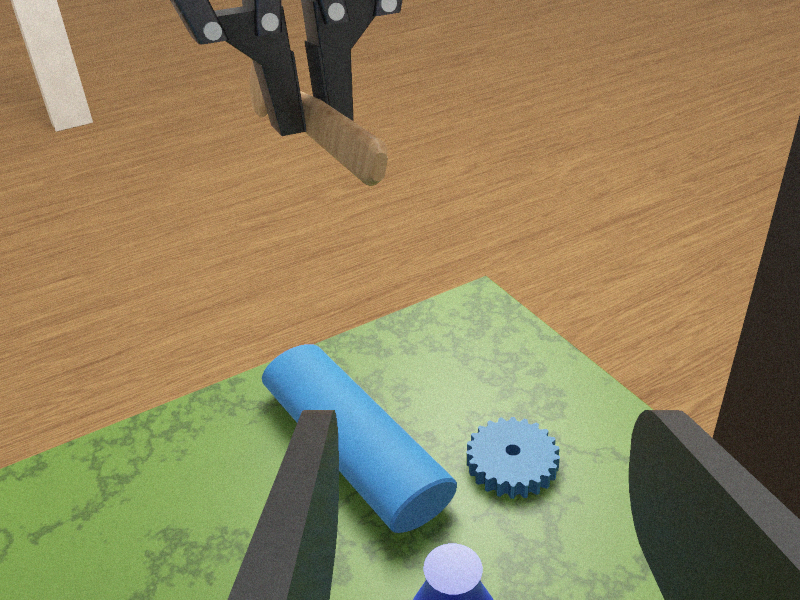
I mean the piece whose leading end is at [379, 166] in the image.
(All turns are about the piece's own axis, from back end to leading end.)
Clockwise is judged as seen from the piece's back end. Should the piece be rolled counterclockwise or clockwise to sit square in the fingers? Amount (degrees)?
Clockwise, 18.5°
